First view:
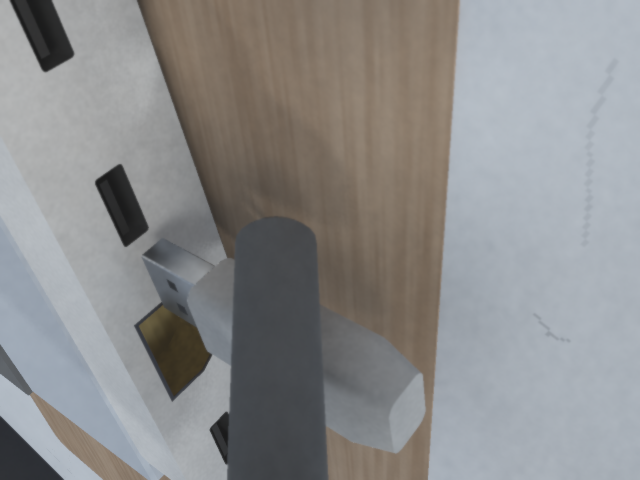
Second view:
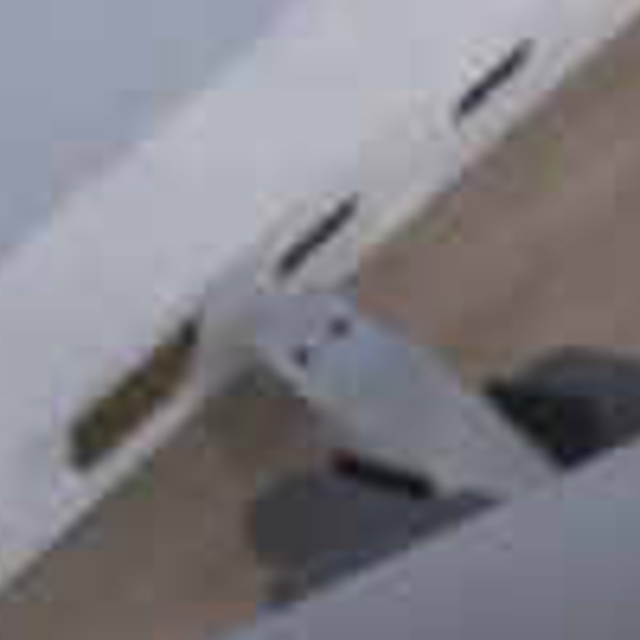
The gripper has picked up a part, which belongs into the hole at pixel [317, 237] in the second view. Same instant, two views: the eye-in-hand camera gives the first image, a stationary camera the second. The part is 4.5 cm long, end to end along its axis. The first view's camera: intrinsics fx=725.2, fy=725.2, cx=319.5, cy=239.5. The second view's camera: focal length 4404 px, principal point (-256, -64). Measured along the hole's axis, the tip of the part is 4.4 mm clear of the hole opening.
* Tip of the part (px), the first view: (162, 273)
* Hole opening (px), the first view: (123, 206)
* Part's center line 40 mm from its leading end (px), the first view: (375, 395)
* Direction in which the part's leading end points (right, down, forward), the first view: [-0.77, -0.35, 0.52]
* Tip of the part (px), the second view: (281, 319)
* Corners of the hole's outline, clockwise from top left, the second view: (280, 258), (358, 189), (353, 216), (276, 285)
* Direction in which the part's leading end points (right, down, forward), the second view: [-0.65, -0.59, 0.49]
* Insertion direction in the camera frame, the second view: [-0.70, -0.55, 0.45]
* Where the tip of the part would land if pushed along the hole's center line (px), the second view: (249, 295)
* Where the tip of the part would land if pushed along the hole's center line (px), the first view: (144, 264)

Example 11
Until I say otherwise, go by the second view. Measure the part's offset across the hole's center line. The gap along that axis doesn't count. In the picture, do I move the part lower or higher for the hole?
Move it higher in the picture.

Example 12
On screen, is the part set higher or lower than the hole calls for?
lower

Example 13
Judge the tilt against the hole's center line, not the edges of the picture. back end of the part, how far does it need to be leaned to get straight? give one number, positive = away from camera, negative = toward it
+2°

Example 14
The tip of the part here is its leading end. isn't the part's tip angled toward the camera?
no

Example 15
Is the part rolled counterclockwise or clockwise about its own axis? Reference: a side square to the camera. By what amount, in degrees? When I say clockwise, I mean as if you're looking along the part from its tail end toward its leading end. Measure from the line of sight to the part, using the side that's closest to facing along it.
Clockwise, 26°

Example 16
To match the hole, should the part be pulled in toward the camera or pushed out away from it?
Pushed out

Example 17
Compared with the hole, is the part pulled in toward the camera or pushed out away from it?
Pulled in

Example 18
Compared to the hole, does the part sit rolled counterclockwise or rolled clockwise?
Counterclockwise

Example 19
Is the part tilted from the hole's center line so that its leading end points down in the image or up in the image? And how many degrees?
Up, 4°

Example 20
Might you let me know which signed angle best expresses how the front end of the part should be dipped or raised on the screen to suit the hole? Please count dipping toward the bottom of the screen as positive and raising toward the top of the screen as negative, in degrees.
+4°

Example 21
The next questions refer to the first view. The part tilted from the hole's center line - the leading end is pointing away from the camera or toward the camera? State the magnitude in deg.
Toward, 4°

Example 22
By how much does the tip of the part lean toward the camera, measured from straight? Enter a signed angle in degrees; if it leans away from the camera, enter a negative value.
4°

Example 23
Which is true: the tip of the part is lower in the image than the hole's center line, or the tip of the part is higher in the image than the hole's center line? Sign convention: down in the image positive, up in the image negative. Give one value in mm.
7

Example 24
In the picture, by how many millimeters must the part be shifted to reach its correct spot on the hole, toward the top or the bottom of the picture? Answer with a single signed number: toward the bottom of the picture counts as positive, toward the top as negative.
-7 mm
